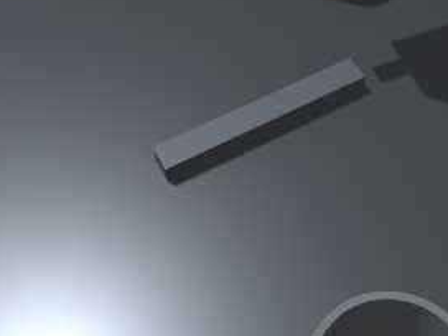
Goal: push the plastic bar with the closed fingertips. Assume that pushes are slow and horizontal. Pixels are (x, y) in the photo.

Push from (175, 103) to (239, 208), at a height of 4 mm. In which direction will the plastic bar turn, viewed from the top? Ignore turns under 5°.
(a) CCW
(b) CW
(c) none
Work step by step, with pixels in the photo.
In the photo, it goes mostly down.
The center of mass is at (262, 117).
The push's line passes left of the center of mass.
Pushing down, left of the center of mass, turns it counterclockwise.
Answer: a
